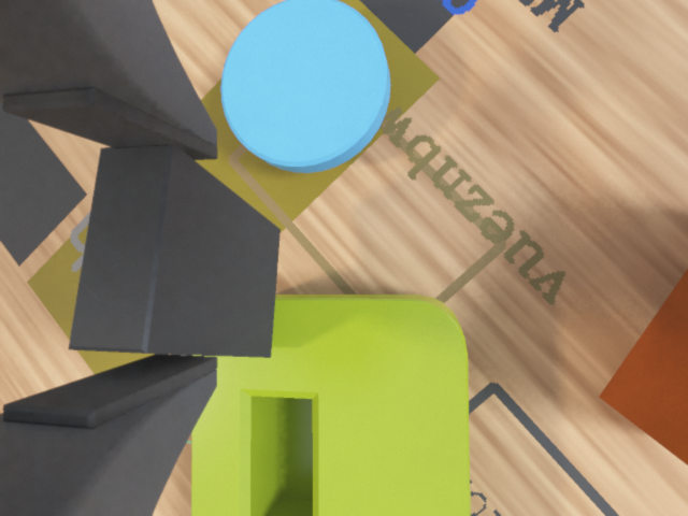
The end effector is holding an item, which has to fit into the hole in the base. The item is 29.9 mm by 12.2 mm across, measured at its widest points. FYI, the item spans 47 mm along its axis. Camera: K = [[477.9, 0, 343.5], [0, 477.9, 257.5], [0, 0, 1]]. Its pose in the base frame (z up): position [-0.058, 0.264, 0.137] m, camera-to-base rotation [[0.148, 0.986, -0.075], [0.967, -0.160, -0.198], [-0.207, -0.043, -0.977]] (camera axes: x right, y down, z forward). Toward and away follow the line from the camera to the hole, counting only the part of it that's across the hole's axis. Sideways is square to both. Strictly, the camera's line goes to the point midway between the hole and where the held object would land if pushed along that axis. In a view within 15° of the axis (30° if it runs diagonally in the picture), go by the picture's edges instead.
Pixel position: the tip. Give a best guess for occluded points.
(252, 291)
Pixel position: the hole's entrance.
(278, 471)
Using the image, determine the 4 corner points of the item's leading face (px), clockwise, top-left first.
(235, 232), (279, 231), (269, 355), (224, 353)
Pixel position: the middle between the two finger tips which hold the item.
(186, 258)
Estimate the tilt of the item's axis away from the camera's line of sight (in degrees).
24.4
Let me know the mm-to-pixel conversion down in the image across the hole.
4.4
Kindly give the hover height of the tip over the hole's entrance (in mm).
3
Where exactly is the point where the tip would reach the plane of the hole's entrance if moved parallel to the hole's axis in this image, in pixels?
(256, 291)
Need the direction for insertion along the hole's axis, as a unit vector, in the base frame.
[0.00, 0.00, -1.00]
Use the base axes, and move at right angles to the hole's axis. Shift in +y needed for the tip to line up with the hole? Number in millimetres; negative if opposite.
-1
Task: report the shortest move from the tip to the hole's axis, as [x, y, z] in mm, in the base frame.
[42.3, -0.6, 0.0]
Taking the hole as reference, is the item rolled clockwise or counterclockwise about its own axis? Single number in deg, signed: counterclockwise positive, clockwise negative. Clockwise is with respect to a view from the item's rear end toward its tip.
-0.8
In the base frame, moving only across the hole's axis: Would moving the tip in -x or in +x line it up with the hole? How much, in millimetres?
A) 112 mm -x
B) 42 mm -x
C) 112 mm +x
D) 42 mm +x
D
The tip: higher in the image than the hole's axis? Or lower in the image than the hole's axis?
Higher
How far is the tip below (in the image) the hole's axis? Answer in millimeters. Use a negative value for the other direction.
-39
